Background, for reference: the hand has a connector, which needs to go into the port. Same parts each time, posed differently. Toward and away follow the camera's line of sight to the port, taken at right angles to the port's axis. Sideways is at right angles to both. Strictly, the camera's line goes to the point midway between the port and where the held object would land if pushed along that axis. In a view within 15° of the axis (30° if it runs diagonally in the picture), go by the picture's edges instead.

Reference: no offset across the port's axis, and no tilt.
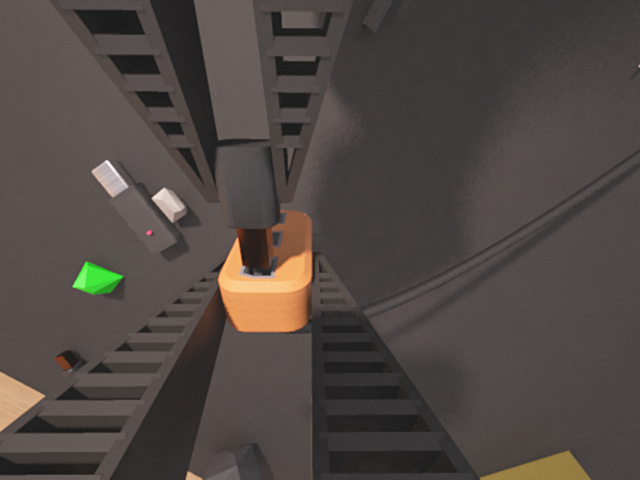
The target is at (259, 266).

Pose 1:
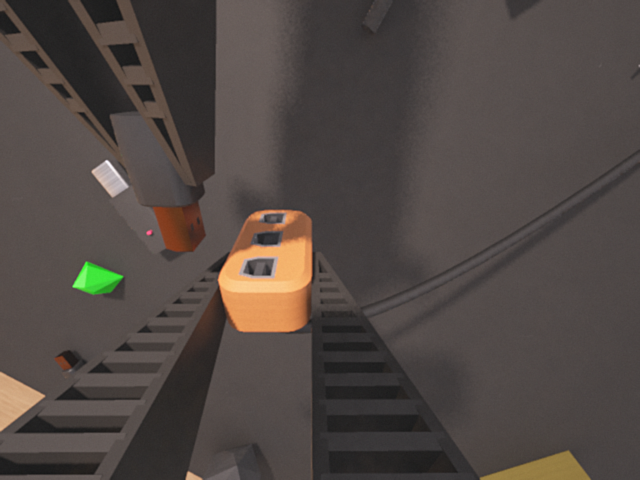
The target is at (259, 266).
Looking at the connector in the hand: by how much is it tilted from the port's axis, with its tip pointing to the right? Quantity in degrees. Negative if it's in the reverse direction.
0

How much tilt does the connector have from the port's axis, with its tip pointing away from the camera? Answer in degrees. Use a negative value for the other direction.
0
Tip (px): (186, 243)
